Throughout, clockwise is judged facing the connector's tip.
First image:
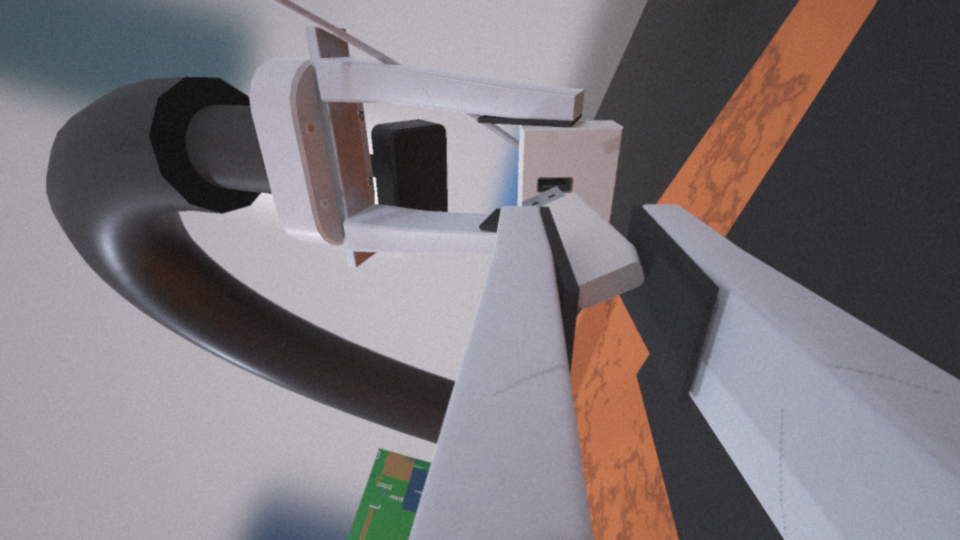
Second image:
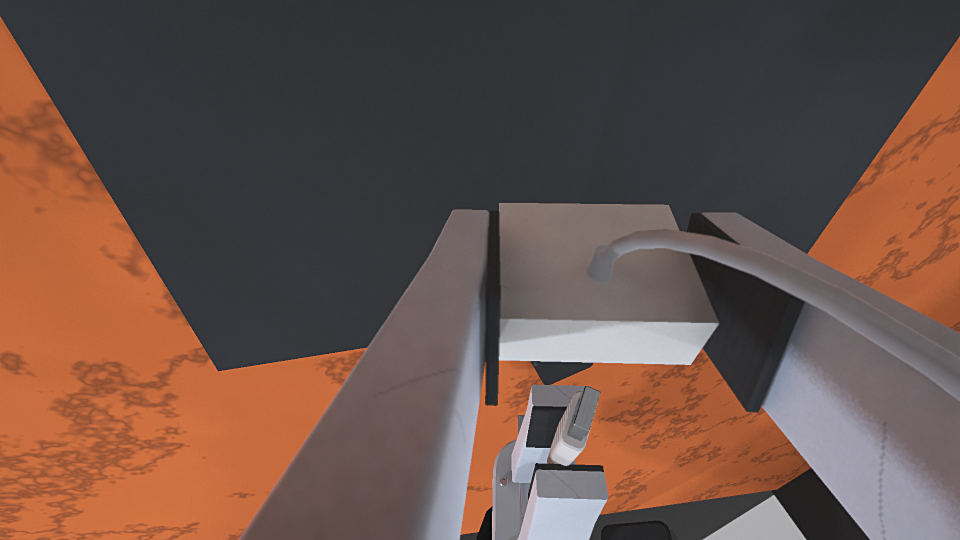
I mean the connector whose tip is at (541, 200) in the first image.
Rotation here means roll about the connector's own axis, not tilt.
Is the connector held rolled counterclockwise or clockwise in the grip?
clockwise
